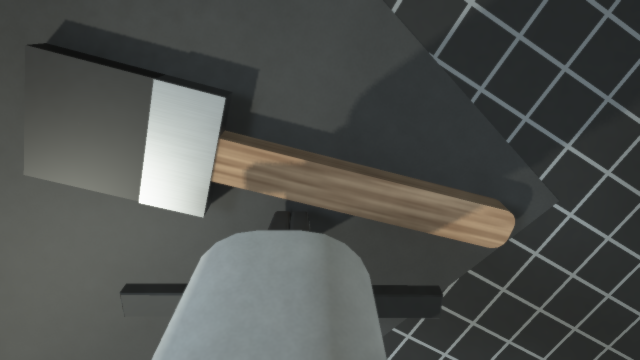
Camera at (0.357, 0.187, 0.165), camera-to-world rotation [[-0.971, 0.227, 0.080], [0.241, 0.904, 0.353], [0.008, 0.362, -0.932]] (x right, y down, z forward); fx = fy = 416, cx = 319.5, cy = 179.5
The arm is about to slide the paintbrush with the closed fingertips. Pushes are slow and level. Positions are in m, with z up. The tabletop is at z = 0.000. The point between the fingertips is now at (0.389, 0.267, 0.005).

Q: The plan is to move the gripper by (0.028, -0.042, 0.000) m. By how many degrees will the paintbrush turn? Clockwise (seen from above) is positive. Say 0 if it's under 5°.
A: 0
